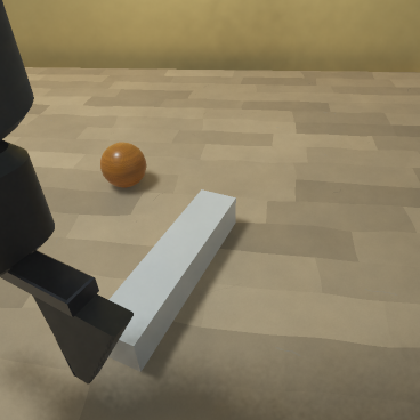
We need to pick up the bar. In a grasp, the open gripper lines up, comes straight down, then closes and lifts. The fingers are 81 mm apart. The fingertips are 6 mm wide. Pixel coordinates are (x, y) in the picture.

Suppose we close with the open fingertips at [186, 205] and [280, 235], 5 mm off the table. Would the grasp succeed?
Yes.
